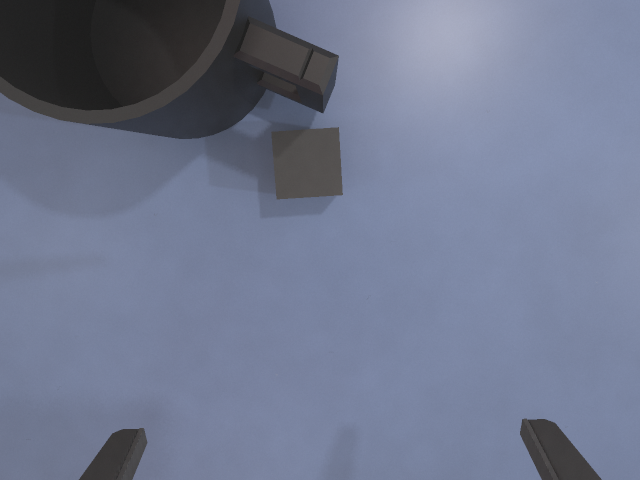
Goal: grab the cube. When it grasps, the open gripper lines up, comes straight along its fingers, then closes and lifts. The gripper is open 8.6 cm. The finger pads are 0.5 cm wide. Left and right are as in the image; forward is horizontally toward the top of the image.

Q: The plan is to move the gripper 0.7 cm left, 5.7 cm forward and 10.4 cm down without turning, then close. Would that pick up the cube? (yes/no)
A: yes

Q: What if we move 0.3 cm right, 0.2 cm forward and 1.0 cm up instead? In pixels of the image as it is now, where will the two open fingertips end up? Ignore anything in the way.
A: (143, 451) and (557, 441)

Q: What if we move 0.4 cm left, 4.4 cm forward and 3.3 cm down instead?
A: (166, 227) and (471, 218)
